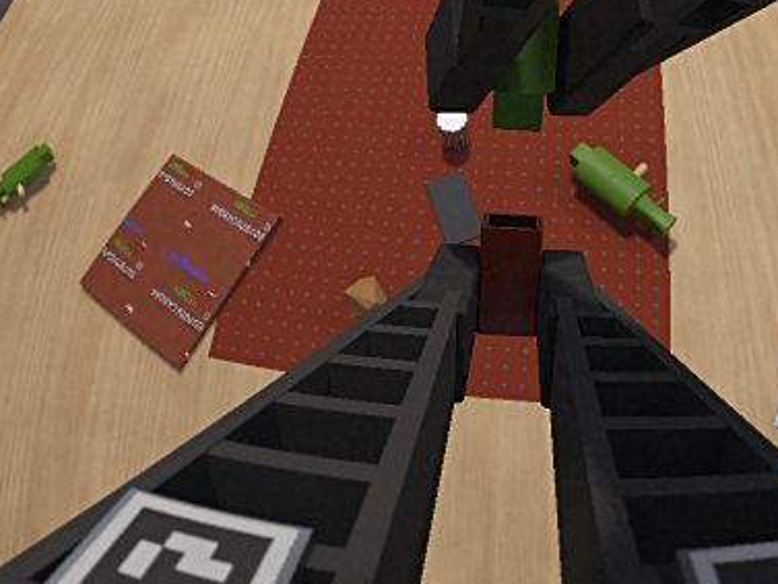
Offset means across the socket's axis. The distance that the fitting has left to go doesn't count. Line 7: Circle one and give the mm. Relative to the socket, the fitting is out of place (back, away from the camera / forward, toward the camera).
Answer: Forward, toward the camera, 4.0 mm
